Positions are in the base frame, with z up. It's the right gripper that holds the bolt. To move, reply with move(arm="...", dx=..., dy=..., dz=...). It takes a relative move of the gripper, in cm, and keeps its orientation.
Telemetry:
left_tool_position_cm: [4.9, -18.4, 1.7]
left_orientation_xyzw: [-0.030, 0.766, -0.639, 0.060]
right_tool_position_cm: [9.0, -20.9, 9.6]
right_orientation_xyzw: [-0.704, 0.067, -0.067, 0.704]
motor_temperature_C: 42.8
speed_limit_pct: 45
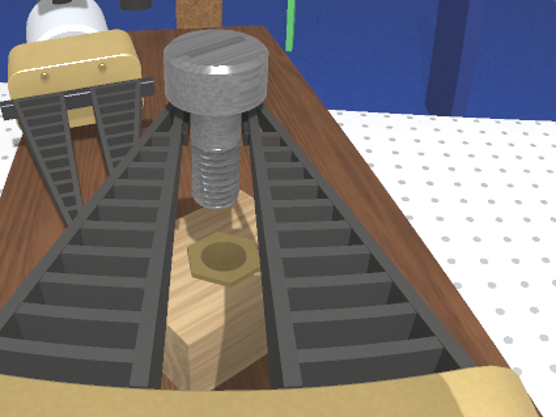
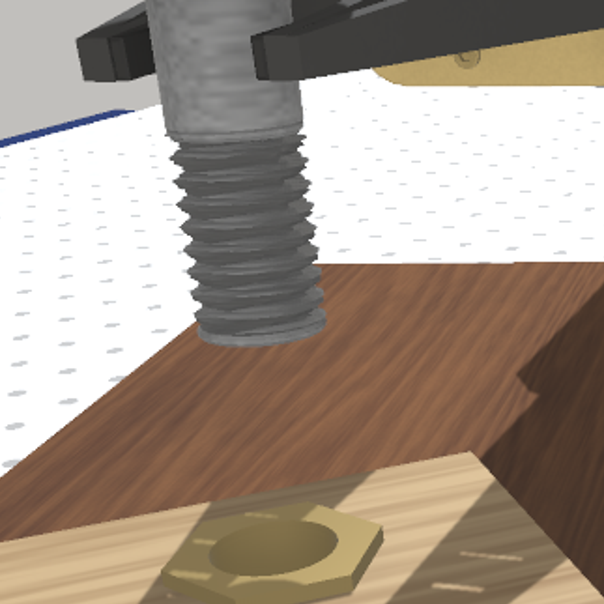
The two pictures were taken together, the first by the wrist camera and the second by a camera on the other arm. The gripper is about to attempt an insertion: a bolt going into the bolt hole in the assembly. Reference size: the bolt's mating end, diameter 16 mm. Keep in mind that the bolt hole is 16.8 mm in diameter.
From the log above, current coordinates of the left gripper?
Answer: [4.9, -18.4, 1.7]
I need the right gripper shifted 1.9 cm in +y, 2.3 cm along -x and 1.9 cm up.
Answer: move(arm="right", dx=-2.3, dy=1.9, dz=1.9)
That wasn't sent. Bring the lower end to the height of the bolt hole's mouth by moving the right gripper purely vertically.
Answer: move(arm="right", dx=0.0, dy=0.0, dz=-2.9)
